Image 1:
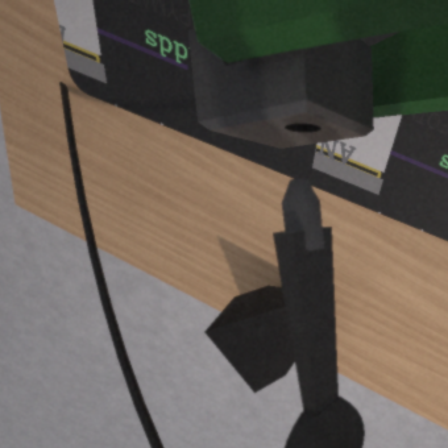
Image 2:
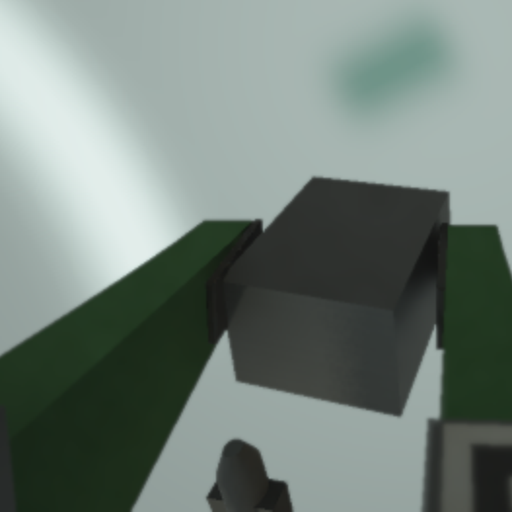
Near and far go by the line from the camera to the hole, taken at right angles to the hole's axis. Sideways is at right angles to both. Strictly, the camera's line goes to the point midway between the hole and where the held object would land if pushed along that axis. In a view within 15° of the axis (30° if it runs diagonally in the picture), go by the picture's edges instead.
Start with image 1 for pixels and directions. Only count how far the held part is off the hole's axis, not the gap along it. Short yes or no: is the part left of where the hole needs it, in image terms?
Yes
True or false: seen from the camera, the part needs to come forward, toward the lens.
False
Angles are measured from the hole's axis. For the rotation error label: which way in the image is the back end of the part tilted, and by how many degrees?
Right, 2°
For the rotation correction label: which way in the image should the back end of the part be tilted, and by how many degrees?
Left, 2°
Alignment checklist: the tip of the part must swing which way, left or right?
right
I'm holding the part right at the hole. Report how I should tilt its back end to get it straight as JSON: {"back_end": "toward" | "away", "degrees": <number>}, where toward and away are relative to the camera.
{"back_end": "toward", "degrees": 6}
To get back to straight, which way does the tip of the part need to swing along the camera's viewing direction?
Away from the camera
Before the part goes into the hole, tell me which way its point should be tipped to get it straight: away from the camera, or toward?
Away
